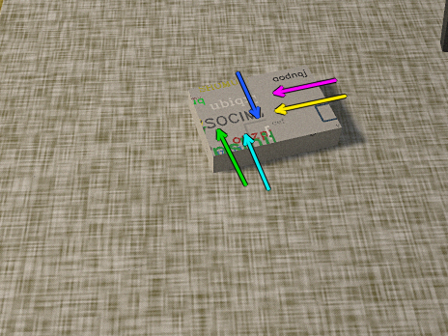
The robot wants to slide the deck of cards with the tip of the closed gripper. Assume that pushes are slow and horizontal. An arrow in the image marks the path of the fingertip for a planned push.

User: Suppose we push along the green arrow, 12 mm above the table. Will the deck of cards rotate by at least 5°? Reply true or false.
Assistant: true

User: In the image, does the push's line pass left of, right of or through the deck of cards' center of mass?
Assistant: Left of it

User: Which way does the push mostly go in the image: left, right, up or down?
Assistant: up

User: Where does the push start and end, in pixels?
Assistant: From (245, 184) to (218, 130)
